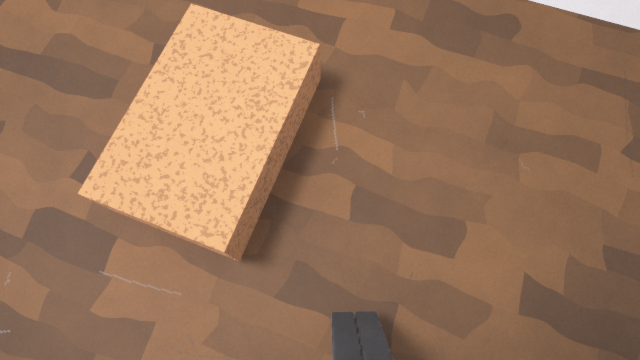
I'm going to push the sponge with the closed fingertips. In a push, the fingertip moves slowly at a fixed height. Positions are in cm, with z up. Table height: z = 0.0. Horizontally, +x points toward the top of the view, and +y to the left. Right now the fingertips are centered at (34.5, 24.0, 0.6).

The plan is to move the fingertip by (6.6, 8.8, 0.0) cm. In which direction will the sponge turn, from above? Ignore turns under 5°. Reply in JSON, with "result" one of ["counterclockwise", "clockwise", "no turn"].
{"result": "clockwise"}

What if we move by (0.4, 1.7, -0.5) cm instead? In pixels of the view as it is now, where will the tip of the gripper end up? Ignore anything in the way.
(311, 326)

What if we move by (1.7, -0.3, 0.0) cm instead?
(361, 293)
